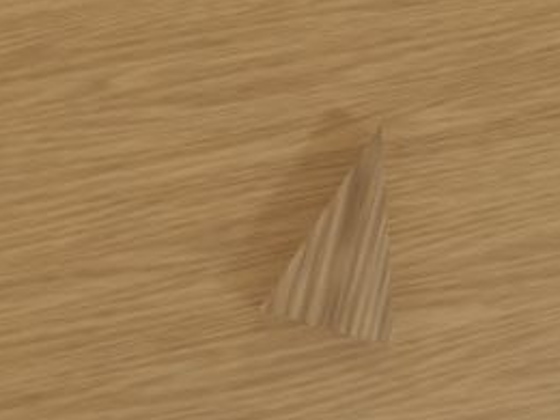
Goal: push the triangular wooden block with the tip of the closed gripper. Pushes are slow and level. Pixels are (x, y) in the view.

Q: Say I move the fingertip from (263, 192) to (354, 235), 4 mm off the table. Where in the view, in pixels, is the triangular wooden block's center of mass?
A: (343, 259)

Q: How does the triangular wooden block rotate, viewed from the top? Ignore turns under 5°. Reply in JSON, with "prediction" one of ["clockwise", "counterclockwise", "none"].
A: {"prediction": "clockwise"}
